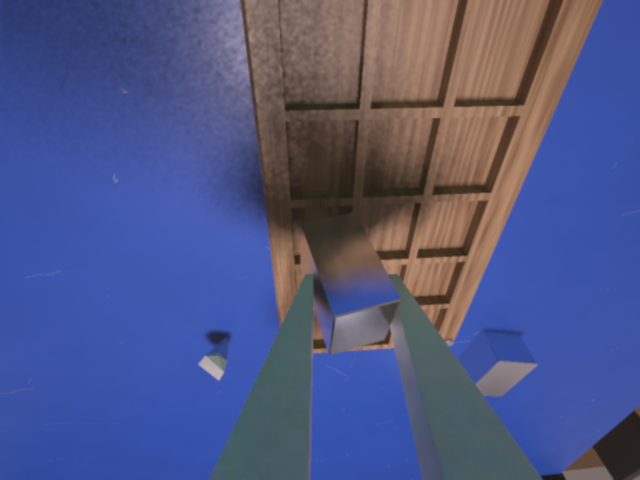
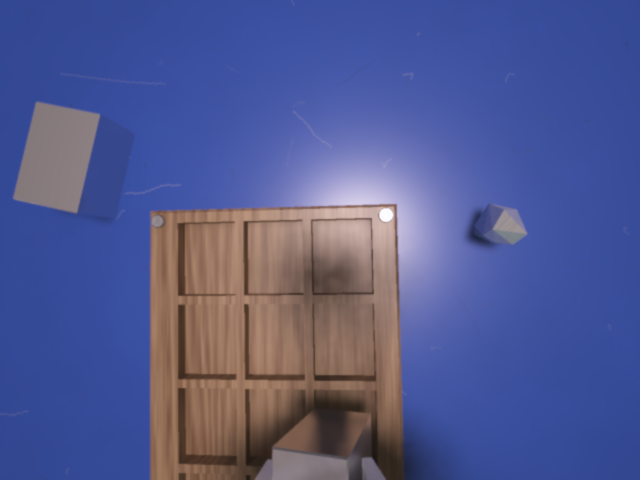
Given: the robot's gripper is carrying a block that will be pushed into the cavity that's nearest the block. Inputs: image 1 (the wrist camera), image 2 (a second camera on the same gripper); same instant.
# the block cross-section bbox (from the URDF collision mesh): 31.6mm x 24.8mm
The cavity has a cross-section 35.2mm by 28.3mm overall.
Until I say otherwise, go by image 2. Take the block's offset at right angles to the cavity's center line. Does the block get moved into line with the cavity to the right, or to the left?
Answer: right

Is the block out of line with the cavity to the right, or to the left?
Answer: left

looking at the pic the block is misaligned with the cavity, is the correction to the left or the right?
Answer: to the right

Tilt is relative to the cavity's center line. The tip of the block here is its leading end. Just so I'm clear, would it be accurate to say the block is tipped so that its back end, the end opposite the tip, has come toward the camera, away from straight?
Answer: Yes

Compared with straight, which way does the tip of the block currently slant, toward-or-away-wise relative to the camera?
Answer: Away from the camera

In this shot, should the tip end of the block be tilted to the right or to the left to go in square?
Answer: It should be tilted to the left.

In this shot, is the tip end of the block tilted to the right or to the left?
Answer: It's tilted to the right.

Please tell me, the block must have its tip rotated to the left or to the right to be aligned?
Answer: To the left.

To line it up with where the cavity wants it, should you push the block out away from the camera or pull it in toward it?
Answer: Pull in

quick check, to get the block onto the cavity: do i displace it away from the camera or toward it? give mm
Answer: toward the camera, 4 mm

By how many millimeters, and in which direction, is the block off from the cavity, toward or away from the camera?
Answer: 4 mm away from the camera
